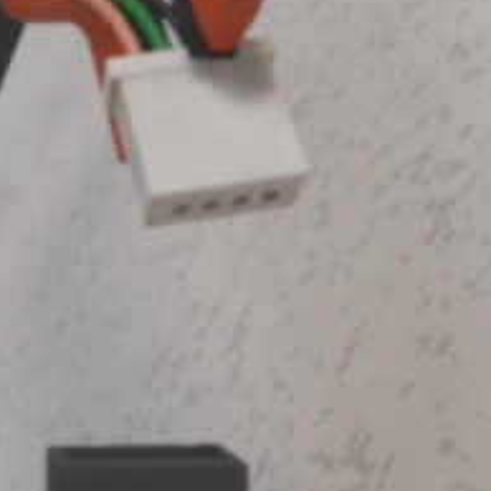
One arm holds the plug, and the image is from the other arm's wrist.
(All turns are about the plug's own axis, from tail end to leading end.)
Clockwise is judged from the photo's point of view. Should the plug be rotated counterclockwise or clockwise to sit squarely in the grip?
Clockwise
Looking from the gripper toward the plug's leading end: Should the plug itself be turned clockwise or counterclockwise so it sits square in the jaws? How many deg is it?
Counterclockwise, 16°
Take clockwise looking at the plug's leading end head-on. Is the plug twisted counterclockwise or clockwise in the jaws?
Counterclockwise
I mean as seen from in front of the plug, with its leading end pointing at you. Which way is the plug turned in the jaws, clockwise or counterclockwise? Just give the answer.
Counterclockwise
